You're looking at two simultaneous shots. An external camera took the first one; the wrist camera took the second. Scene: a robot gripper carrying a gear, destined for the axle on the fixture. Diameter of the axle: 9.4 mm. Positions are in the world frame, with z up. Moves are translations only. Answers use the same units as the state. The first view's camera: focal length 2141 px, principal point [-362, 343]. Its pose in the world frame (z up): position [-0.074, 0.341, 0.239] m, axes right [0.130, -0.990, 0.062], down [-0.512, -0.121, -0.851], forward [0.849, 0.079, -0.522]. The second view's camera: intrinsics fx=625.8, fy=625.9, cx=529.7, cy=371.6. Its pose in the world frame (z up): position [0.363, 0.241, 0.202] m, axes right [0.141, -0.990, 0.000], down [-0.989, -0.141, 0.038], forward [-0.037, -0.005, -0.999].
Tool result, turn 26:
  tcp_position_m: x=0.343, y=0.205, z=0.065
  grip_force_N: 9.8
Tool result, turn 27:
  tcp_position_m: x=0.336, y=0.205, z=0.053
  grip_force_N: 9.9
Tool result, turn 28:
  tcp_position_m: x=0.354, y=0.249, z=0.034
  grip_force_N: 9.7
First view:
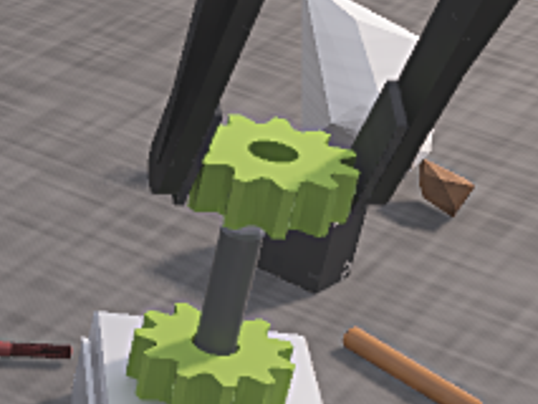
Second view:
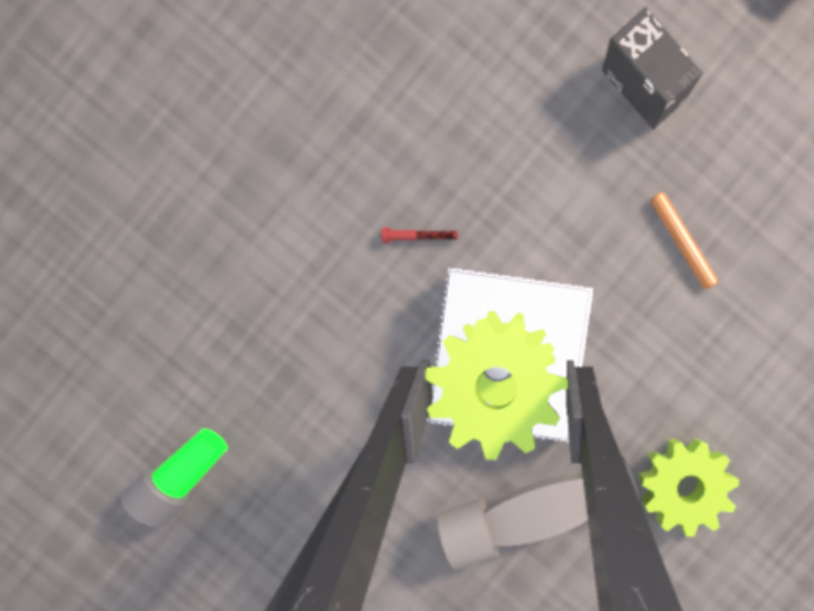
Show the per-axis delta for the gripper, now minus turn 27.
x=0.018, y=0.044, z=-0.019
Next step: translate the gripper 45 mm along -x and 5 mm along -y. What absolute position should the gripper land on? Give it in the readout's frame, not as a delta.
x=0.309, y=0.244, z=0.034
